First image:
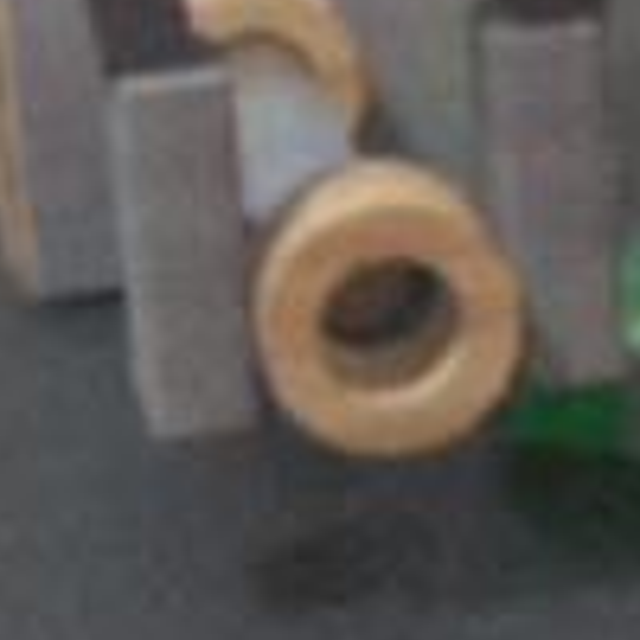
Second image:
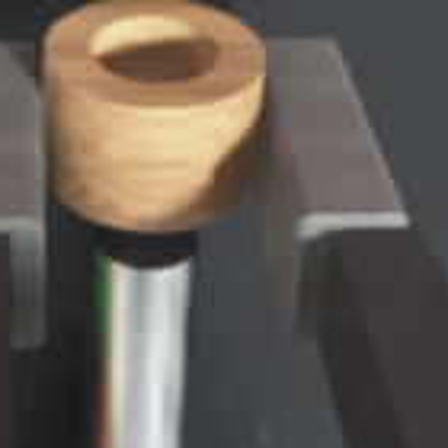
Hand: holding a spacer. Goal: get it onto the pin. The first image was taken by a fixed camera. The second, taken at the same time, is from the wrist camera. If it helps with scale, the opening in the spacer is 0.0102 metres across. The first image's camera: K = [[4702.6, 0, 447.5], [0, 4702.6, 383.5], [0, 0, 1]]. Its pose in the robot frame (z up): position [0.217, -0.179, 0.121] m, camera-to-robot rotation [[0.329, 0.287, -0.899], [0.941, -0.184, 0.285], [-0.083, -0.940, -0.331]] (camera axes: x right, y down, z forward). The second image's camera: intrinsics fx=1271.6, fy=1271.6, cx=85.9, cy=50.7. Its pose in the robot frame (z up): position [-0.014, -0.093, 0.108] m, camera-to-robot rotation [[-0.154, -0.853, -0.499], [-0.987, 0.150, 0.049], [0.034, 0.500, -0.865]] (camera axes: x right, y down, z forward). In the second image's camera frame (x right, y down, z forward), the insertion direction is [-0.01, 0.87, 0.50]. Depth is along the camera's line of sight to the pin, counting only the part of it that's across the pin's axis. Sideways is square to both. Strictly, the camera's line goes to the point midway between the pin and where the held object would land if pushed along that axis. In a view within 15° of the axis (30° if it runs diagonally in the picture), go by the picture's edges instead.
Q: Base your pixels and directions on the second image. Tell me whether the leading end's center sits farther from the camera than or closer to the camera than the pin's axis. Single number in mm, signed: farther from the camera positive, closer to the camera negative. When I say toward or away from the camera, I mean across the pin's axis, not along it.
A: -2
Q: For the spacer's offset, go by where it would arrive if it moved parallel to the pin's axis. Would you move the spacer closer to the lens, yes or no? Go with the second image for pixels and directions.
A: No
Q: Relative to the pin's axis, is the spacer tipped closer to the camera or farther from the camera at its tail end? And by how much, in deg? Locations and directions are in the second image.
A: 0 deg
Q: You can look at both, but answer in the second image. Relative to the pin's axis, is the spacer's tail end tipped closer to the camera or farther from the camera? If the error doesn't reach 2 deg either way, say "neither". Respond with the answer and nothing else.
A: neither
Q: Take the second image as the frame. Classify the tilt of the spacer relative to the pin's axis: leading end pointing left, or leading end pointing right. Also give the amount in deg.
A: left, 1 deg
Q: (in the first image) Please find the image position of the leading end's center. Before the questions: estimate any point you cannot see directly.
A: (367, 280)
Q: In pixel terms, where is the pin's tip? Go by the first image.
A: (345, 267)
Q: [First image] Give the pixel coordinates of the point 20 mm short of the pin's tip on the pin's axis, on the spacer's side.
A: (390, 355)
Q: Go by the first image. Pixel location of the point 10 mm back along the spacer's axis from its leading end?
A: (388, 323)
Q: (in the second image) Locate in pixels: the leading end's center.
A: (146, 168)
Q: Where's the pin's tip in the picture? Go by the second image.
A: (147, 237)
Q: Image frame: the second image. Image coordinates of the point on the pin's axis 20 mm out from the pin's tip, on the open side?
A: (155, 37)
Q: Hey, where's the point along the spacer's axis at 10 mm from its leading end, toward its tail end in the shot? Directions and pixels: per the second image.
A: (153, 65)
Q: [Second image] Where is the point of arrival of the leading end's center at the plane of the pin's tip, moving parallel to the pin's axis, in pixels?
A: (143, 249)
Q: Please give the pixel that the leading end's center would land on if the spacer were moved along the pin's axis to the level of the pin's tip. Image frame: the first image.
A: (349, 244)
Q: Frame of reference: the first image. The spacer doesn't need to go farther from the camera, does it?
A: Yes, it does.
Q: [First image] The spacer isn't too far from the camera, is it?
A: No, it isn't.
